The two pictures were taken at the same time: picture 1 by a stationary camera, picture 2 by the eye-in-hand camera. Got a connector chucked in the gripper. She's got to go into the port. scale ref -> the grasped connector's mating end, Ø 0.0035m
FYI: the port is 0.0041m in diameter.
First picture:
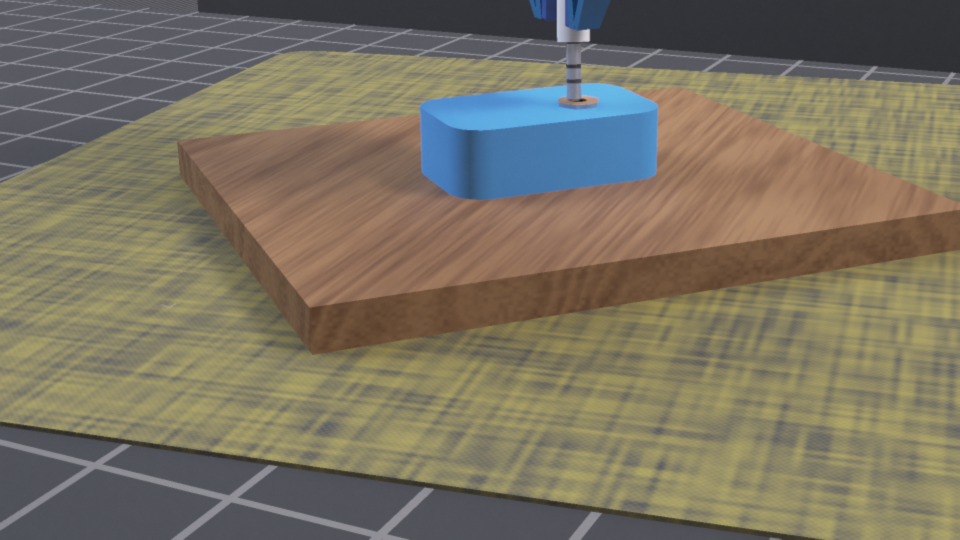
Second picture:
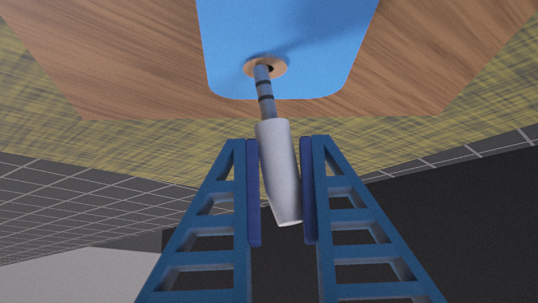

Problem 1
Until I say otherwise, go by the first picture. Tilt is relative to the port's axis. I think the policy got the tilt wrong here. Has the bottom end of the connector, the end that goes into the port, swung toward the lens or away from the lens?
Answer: toward
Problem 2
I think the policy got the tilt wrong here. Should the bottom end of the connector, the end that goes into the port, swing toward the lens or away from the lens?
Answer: away
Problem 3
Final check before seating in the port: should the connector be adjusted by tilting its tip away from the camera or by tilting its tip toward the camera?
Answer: It should be adjusted by tilting its tip 9° away from the camera.
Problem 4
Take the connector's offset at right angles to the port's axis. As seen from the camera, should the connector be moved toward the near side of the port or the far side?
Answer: far
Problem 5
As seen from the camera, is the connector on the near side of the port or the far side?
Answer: near
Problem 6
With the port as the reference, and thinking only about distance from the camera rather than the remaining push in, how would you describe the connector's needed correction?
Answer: Further from the camera
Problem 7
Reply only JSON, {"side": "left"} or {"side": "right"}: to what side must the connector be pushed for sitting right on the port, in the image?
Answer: {"side": "right"}
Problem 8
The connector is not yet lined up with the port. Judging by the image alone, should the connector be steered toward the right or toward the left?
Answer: Toward the right
